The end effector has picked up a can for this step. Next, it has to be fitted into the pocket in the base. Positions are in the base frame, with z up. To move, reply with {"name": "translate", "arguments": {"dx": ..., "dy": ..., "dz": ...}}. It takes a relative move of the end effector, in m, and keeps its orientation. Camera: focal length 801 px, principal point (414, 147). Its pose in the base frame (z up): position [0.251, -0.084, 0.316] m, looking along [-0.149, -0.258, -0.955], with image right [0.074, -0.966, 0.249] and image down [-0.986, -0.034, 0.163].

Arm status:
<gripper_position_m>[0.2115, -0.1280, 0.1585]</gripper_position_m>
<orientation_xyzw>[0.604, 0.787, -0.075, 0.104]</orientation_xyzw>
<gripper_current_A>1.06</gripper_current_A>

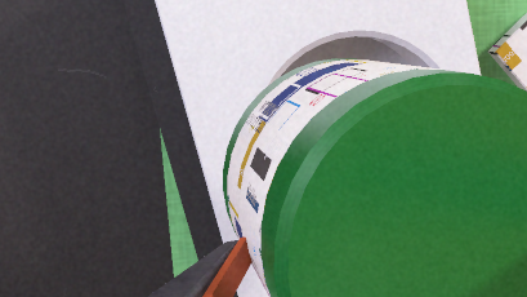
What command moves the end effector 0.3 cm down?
{"name": "translate", "arguments": {"dx": 0.0000, "dy": 0.0000, "dz": -0.0030}}
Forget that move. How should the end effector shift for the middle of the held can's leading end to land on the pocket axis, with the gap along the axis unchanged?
{"name": "translate", "arguments": {"dx": 0.0037, "dy": -0.0142, "dz": 0.0000}}
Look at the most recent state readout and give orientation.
[0.604, 0.787, -0.075, 0.104]
